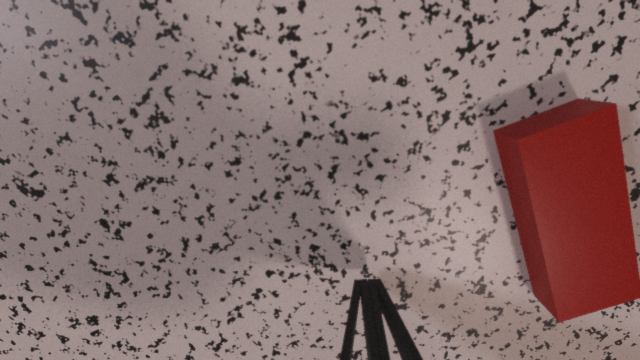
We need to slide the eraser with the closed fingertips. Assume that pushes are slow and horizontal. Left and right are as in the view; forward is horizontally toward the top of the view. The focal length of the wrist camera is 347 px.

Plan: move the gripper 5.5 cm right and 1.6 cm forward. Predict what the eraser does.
It slides, and turns counterclockwise by about 30° (seen from above).

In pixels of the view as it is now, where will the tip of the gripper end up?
[581, 232]

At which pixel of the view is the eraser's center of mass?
[568, 214]
